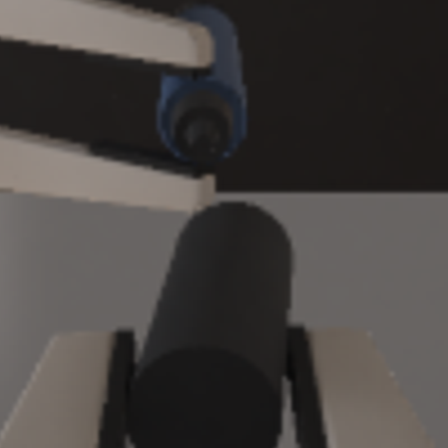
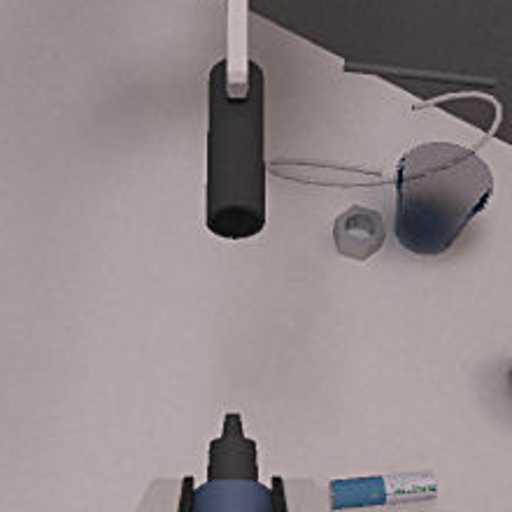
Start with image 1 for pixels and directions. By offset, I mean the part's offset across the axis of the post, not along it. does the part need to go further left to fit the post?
yes
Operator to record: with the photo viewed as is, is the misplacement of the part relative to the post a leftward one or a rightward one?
Rightward
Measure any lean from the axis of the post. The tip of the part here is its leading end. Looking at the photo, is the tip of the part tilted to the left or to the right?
To the right.
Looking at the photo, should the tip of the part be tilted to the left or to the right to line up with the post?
To the left.
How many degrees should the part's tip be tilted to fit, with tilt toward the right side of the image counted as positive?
-5°
